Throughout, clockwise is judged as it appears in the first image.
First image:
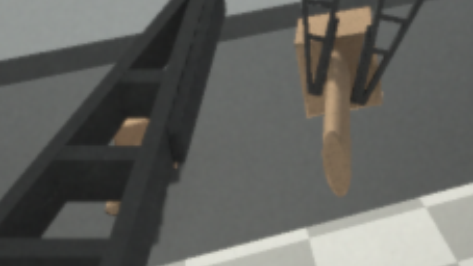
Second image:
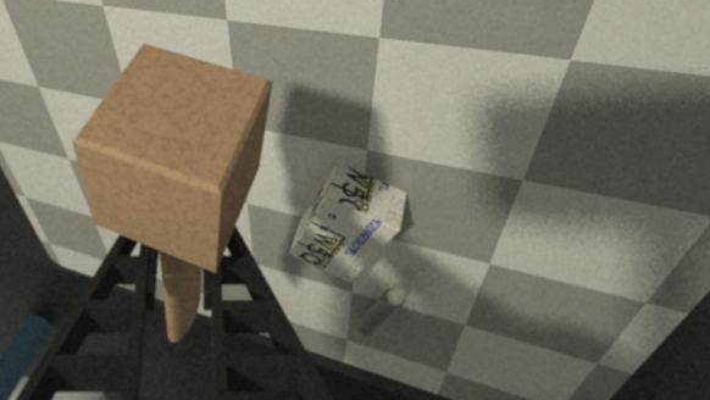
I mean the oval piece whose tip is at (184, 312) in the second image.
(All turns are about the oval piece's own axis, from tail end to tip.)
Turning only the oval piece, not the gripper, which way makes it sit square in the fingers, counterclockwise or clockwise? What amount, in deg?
23° clockwise
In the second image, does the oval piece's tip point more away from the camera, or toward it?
away
